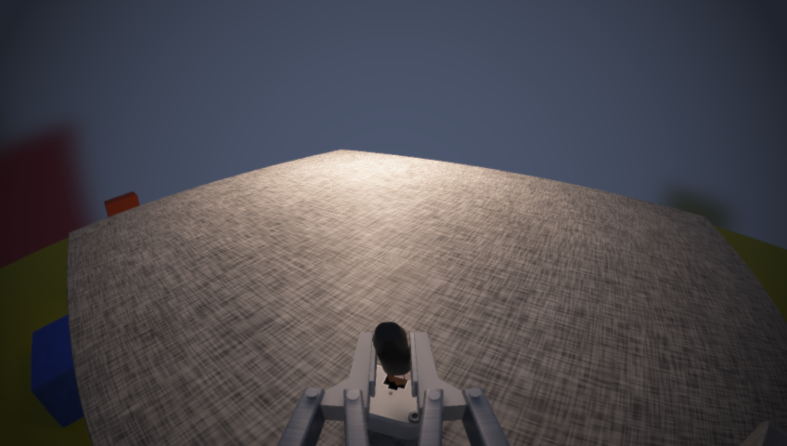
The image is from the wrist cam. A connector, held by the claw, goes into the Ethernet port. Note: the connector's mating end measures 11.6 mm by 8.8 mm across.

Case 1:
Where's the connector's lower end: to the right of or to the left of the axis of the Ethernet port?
right
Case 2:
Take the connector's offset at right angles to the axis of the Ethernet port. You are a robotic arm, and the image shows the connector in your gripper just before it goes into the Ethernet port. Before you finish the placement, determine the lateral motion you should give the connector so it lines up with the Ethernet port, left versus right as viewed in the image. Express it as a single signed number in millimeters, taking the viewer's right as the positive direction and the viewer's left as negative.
-2.7 mm
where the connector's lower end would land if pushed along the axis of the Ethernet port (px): [400, 386]
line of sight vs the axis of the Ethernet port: 38.3°
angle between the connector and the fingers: 72.3°
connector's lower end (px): [400, 375]
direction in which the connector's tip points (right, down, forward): [0.13, 0.76, 0.64]
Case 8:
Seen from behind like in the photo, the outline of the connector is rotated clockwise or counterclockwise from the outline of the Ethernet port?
counterclockwise
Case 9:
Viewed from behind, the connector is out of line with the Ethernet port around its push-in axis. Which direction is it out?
Counterclockwise
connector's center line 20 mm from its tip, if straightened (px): [401, 349]
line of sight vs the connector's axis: 22.3°
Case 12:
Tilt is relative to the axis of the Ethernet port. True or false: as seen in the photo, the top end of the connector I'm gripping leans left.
True
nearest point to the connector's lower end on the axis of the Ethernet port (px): [395, 370]
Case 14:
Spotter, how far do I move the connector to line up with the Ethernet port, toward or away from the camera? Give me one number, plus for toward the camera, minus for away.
-3.2 mm
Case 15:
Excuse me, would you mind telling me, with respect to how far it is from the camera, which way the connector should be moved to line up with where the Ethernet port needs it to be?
Farther from the camera
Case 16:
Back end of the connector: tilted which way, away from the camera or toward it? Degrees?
Toward the camera, 18.0°
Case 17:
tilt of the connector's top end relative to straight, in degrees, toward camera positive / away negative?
+18.0°
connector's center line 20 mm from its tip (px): [396, 360]
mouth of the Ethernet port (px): [395, 381]
